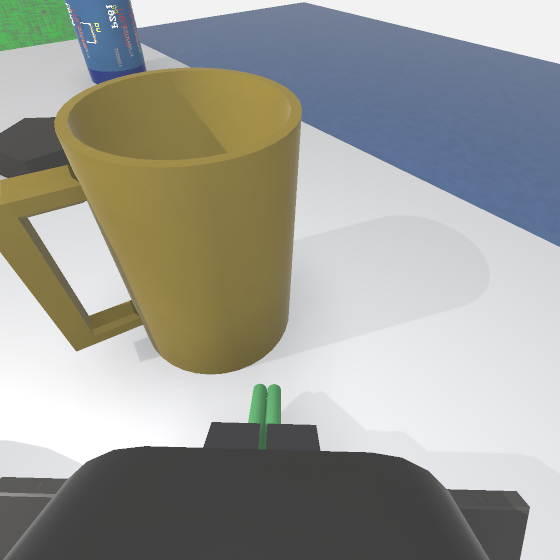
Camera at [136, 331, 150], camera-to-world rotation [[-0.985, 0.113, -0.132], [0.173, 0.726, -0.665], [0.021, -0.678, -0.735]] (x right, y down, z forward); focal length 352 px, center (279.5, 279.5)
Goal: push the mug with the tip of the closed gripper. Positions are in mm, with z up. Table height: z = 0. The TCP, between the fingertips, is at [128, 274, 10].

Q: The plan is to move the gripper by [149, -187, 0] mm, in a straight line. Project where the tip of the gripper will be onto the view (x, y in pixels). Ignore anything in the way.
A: [15, 184]

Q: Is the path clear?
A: No
